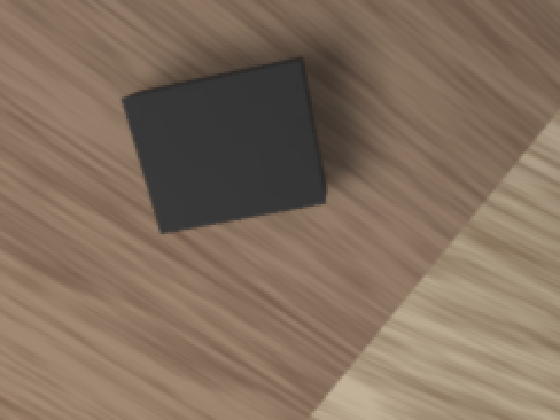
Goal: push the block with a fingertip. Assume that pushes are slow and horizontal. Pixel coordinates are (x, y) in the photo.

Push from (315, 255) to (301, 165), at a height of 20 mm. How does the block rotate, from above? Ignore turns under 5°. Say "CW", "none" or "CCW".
CCW
